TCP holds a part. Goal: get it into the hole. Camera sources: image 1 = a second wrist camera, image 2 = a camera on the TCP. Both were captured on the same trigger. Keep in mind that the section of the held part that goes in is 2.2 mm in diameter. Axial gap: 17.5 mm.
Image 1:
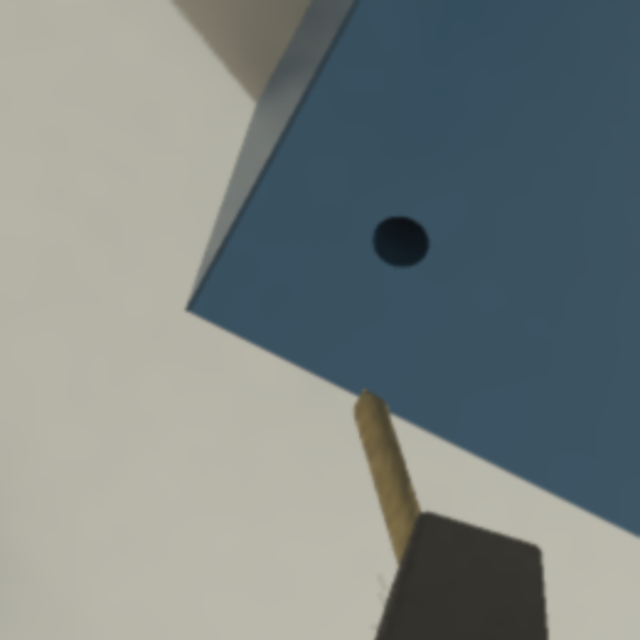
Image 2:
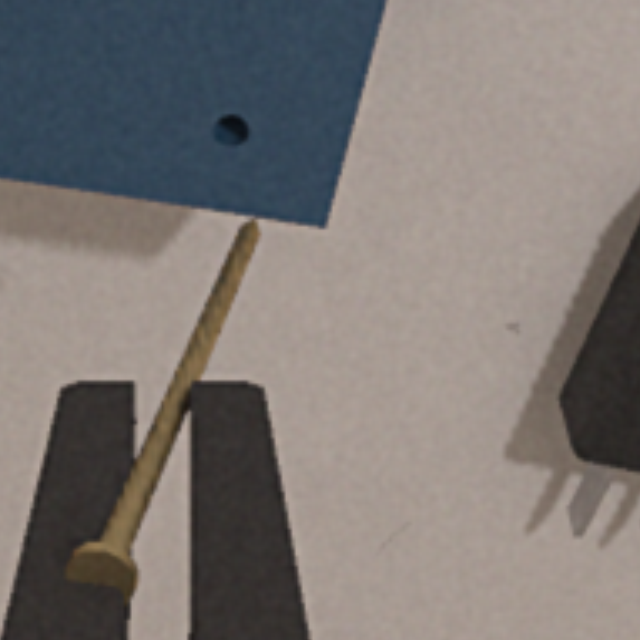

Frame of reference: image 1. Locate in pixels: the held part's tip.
(364, 391)
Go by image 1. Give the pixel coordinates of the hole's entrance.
(400, 241)
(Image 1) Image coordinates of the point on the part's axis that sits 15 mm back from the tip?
(393, 486)
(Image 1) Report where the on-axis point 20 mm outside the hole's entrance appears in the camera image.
(370, 384)
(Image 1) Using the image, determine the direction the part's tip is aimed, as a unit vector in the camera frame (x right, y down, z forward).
[-0.24, -0.46, 0.86]
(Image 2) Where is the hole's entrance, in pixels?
(231, 130)
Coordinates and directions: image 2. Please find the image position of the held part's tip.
(254, 220)
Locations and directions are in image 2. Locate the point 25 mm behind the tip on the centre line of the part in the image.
(207, 331)
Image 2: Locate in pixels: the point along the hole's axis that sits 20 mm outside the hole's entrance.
(234, 233)
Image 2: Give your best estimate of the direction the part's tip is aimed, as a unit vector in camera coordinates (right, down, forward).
[0.19, -0.50, 0.85]
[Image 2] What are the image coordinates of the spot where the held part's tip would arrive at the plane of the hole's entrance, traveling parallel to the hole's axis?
(250, 131)
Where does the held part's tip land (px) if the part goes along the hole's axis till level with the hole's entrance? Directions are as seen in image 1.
(391, 266)
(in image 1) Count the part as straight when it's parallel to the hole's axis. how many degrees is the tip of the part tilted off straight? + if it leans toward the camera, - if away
-10°
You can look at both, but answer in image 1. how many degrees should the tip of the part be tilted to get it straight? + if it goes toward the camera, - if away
+10°
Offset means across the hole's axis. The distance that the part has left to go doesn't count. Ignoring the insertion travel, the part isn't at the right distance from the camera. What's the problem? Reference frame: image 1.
It's too far from the camera.
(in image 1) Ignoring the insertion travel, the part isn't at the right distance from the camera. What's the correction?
Bring it closer to the camera.
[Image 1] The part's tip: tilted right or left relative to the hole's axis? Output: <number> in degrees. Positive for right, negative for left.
-11
